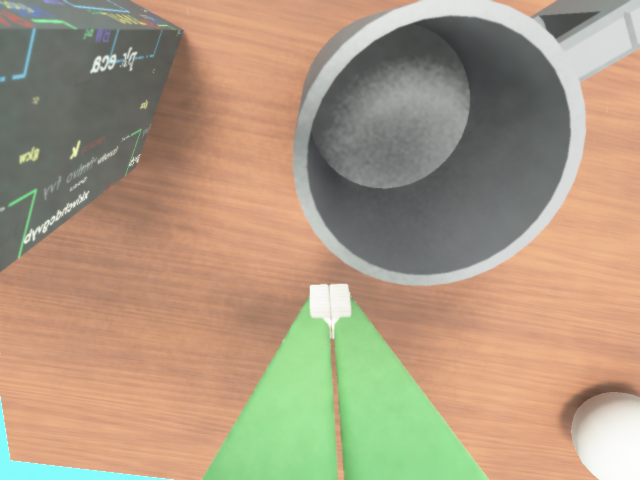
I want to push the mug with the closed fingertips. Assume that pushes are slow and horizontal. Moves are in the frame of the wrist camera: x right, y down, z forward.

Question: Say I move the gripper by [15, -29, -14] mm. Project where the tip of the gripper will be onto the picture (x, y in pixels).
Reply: [376, 208]

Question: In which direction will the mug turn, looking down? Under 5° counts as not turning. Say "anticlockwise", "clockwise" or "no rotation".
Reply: no rotation

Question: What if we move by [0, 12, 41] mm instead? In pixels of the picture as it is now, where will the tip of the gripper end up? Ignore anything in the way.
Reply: [327, 307]

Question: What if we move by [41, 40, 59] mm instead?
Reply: [409, 358]

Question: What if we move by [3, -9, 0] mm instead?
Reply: [336, 267]

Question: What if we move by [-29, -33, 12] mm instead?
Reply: [251, 203]
